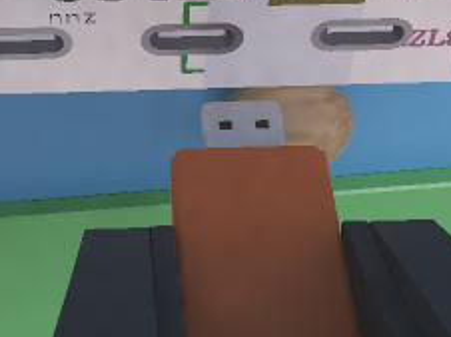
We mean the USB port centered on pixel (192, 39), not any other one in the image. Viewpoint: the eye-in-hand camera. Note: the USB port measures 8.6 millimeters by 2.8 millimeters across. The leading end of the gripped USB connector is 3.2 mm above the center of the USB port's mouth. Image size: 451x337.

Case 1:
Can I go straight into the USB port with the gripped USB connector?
Not yet. Move the gripped USB connector 4.0 mm left and 7.6 mm toward the camera. Then slide it straight in.
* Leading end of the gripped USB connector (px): (240, 107)
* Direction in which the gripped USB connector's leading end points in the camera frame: [-0.03, -0.70, 0.72]
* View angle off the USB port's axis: 47°
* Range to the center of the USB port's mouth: 11.1 cm
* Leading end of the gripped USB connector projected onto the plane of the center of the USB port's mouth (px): (236, 84)
